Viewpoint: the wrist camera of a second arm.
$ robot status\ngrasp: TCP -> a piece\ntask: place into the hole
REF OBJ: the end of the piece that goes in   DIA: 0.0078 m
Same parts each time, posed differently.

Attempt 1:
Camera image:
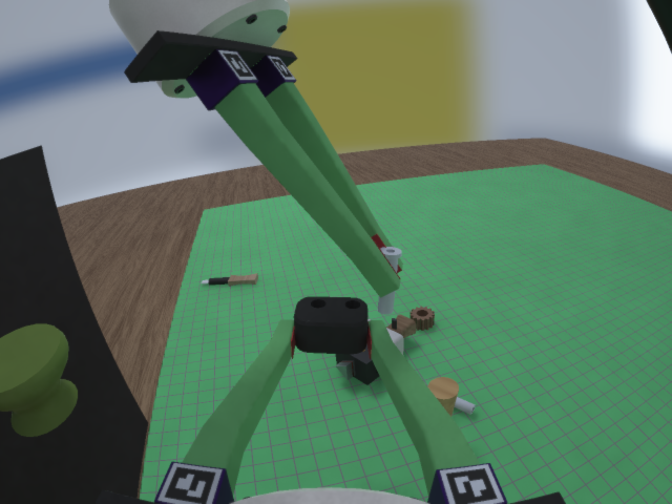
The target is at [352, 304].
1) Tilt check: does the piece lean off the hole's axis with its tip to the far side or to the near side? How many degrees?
3.2° to the near side

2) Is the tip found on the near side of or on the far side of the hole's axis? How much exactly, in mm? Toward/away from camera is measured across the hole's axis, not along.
4 mm to the near side
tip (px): [385, 310]
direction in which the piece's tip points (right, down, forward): [-0.02, 0.93, 0.37]

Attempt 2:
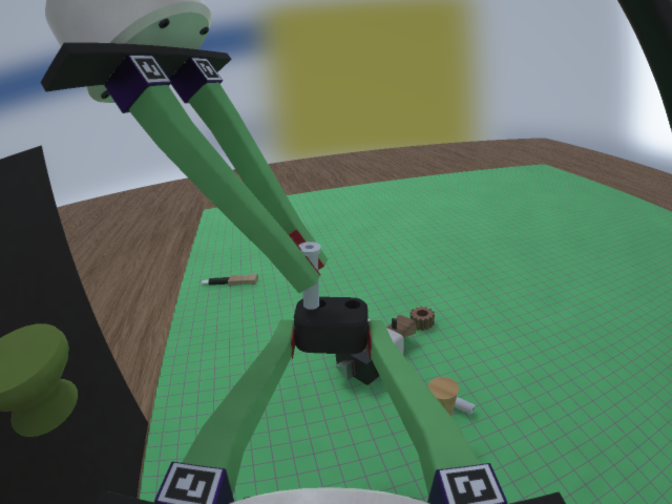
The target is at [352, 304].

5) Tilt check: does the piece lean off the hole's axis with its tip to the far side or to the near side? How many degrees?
2.1° to the far side

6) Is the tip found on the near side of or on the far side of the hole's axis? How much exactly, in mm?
5 mm to the near side
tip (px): [311, 304]
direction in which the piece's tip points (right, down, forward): [0.00, 0.89, 0.45]

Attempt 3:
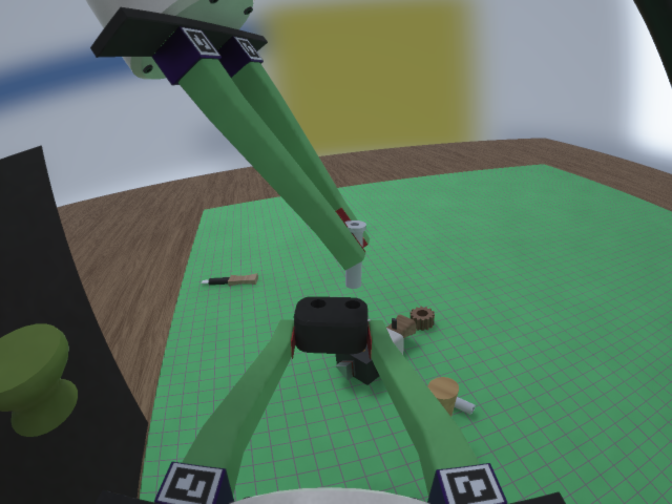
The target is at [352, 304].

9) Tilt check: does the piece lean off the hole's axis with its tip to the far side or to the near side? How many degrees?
0.0°

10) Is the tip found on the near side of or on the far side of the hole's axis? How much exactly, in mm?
0 mm
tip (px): [353, 284]
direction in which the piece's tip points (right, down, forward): [0.00, 0.91, 0.42]

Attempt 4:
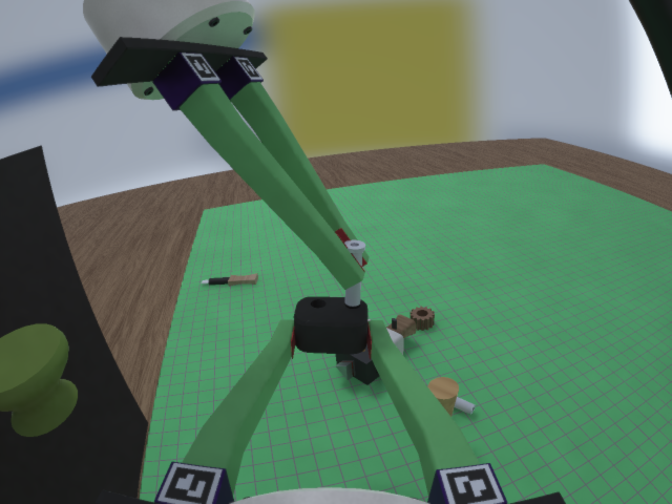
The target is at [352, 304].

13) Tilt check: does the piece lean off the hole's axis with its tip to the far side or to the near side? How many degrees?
0.1° to the far side

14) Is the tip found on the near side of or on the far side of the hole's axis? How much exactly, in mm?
0 mm
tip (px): [352, 302]
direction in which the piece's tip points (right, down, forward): [-0.01, 0.91, 0.42]

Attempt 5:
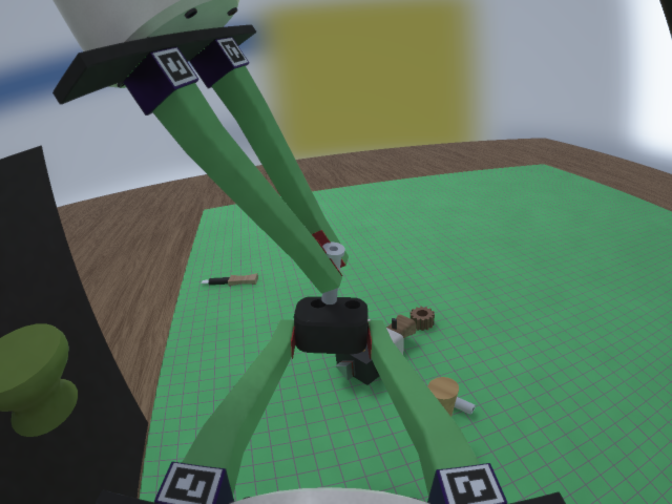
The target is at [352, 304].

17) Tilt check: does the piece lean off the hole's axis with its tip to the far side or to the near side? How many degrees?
10.2° to the far side

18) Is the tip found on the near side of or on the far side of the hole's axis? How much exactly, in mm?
3 mm to the far side
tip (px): [329, 299]
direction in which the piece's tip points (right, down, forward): [-0.08, 0.82, 0.57]

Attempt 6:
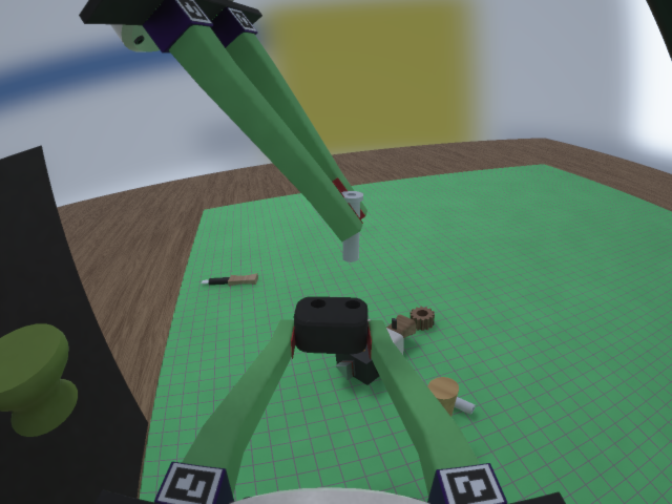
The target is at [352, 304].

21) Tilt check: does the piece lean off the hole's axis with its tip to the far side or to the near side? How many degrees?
2.0° to the far side

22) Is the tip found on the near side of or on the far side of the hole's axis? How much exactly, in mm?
0 mm
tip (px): [350, 258]
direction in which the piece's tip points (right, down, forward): [0.00, 0.89, 0.45]

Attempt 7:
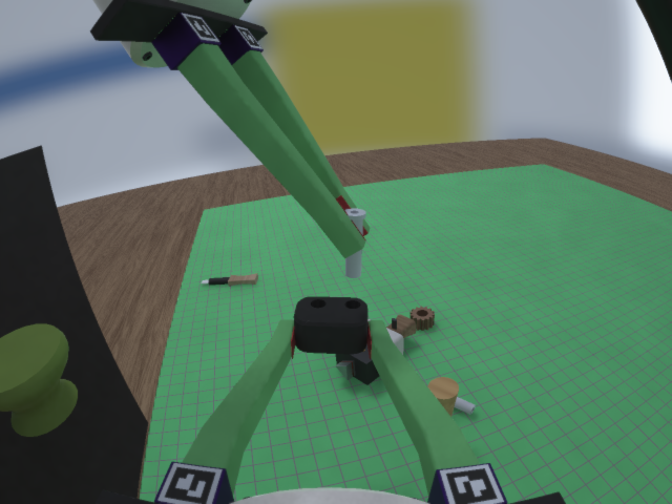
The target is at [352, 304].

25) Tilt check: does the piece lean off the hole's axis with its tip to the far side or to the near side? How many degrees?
0.0°

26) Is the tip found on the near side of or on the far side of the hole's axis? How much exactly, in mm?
0 mm
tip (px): [353, 274]
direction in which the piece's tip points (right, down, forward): [0.00, 0.91, 0.42]

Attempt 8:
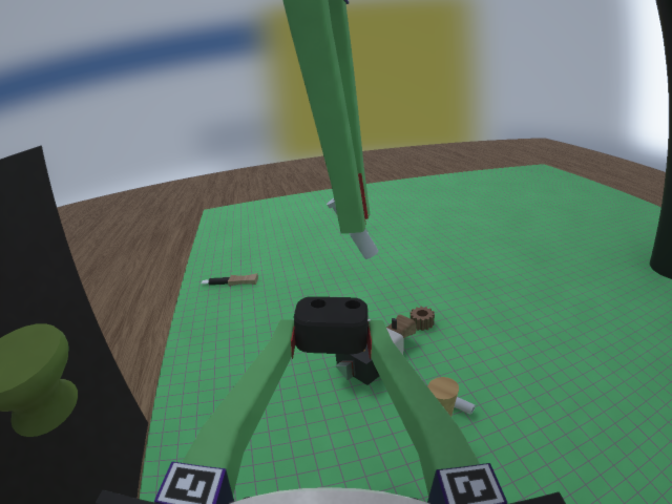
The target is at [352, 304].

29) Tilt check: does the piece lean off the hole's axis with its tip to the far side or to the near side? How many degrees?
4.2° to the near side

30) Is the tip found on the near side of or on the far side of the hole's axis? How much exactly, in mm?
2 mm to the far side
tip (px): [371, 254]
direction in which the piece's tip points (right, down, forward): [0.53, 0.81, 0.26]
